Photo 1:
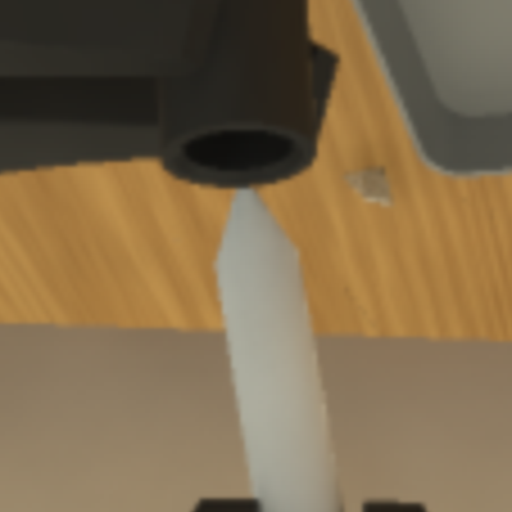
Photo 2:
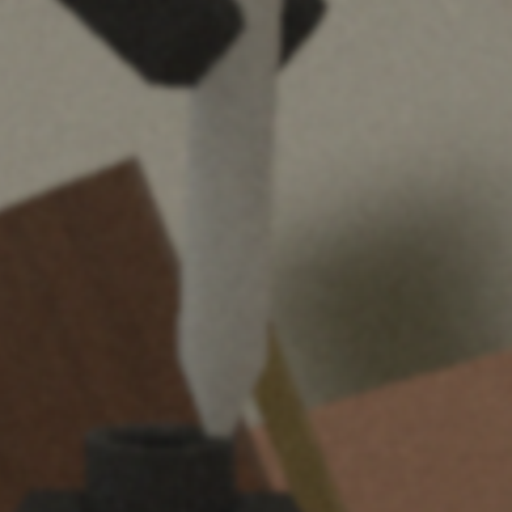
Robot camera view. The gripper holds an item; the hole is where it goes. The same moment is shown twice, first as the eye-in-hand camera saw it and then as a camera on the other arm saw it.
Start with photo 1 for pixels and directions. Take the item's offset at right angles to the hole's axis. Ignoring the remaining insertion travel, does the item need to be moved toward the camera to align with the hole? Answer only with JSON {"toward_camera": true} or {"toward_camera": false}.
{"toward_camera": true}

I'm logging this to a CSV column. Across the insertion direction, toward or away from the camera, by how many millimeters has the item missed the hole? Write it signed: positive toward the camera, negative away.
-7.9

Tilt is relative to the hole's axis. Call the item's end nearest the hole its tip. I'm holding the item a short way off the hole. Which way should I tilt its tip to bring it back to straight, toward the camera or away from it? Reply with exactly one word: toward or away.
toward

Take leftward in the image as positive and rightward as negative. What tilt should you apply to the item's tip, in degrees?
-6°

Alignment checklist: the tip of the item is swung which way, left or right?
left
